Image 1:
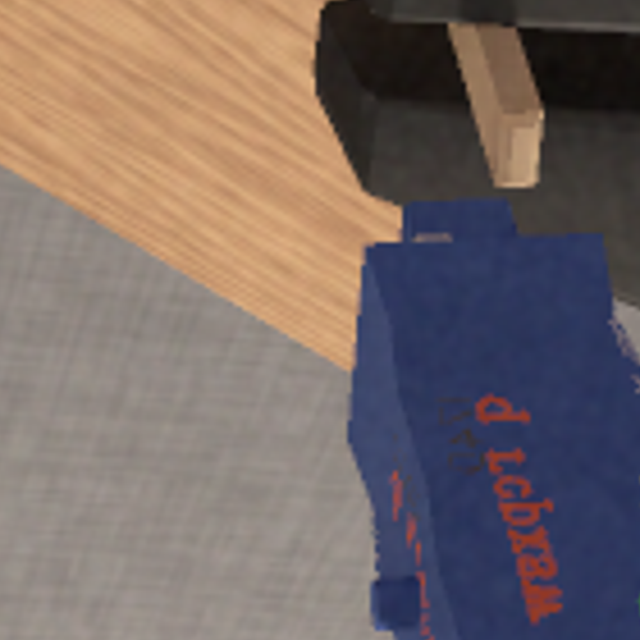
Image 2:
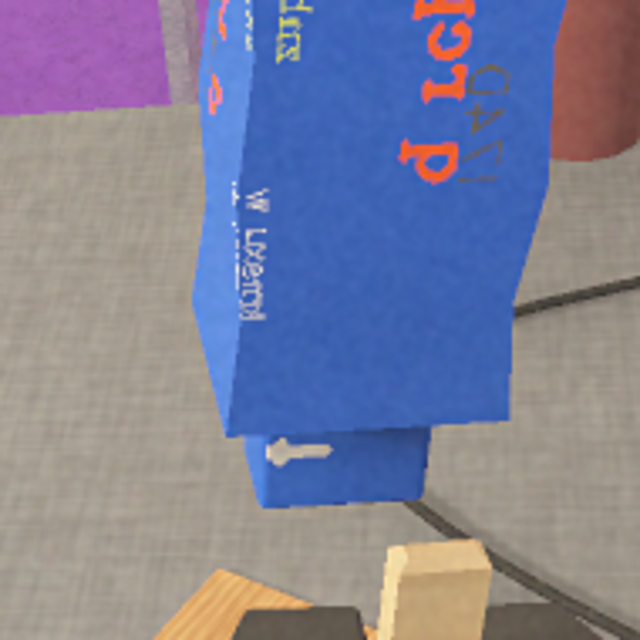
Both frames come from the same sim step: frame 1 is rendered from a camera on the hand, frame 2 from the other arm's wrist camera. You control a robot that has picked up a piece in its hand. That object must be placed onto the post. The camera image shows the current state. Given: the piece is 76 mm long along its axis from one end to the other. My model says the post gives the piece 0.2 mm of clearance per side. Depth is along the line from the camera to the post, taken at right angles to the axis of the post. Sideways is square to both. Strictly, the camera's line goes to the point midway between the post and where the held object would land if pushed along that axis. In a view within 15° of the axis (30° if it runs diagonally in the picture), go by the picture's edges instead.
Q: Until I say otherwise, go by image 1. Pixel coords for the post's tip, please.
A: (521, 156)
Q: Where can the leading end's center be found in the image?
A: (448, 259)
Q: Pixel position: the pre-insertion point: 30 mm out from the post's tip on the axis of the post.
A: (612, 446)
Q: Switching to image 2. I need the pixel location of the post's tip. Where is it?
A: (441, 549)
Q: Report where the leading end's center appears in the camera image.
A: (331, 473)
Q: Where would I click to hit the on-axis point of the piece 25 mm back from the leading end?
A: (364, 109)
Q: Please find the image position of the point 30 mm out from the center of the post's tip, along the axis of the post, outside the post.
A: (505, 103)
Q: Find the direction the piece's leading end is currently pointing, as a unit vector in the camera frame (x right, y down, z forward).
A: [0.04, 0.79, 0.61]
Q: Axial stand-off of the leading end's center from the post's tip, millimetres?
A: 2.8 mm
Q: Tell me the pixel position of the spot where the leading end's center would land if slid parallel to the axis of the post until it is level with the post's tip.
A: (327, 508)
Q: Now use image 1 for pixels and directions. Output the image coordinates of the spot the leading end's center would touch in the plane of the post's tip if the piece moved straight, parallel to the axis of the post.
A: (442, 235)
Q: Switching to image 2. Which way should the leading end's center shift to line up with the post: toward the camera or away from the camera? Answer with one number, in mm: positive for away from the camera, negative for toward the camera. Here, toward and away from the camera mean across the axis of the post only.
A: -2.9
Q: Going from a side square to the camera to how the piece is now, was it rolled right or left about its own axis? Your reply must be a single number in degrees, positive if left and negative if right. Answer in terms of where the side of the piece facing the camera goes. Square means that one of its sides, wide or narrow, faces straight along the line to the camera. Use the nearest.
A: -13.9
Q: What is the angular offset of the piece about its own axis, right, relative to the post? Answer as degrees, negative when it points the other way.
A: -2.0
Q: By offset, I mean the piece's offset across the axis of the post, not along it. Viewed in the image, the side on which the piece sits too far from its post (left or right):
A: Left
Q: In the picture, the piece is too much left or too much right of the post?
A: Too much left
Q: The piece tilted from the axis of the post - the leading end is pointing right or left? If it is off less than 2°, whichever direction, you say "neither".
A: neither
